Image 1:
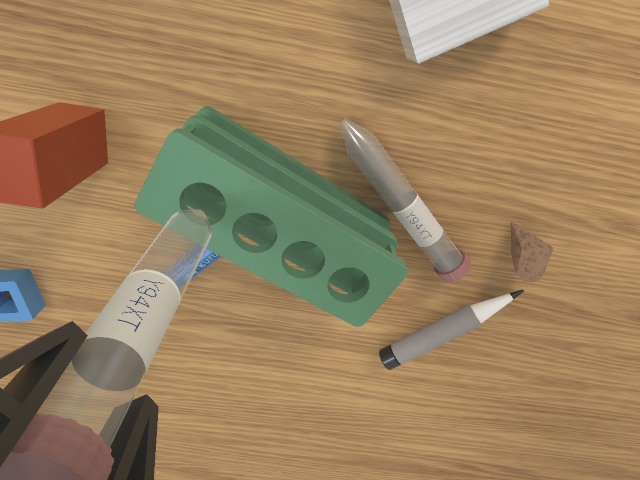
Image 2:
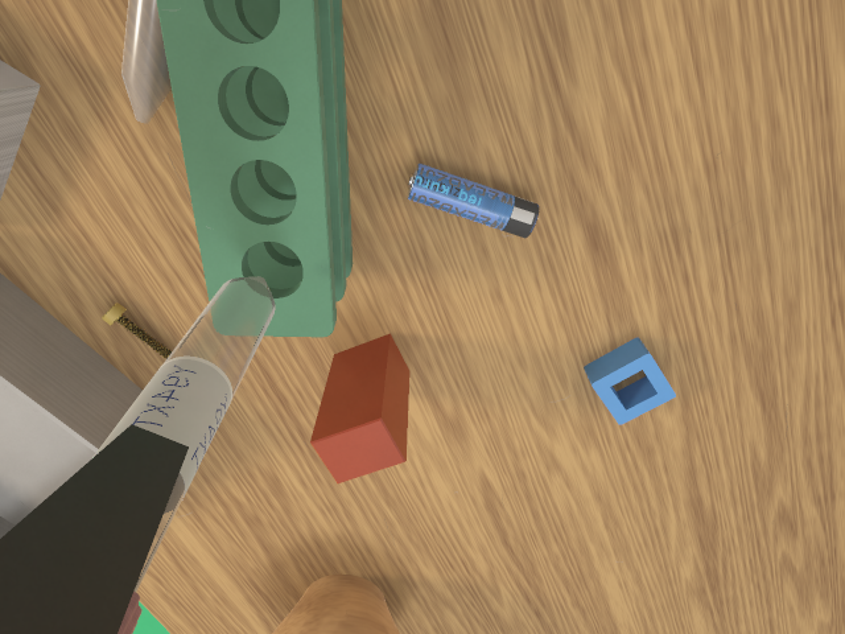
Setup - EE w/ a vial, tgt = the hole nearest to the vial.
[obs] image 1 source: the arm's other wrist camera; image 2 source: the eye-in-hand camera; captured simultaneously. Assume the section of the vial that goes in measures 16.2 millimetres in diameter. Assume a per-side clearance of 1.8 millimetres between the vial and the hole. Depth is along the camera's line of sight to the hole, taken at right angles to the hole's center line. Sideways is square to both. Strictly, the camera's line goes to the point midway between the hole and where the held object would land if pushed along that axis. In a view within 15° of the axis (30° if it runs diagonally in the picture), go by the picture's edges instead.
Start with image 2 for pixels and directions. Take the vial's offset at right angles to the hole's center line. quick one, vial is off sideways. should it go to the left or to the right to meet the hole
to the right
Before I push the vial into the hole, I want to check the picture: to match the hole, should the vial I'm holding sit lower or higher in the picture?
lower
